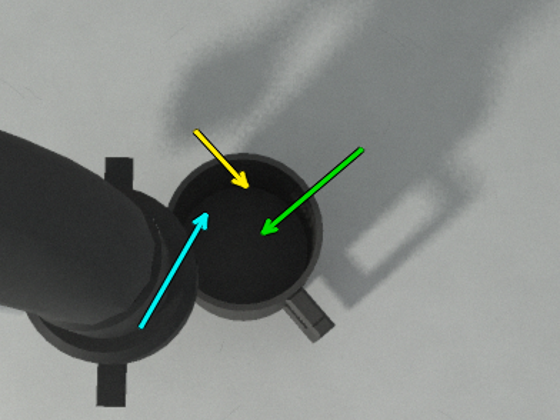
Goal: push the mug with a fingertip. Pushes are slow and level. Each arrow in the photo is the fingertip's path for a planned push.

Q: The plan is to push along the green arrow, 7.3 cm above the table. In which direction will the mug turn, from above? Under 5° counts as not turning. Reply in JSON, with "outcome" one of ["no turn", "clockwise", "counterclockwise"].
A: {"outcome": "no turn"}
